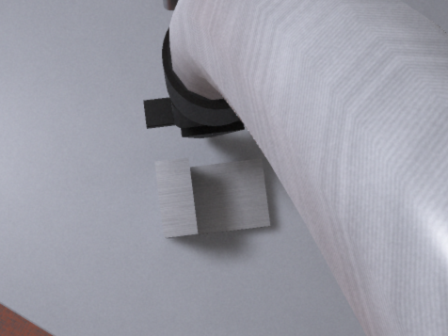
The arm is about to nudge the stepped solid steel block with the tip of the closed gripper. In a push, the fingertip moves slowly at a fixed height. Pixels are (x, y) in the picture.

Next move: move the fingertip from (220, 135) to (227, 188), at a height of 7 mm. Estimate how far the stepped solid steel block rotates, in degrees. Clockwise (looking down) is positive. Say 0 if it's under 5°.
22
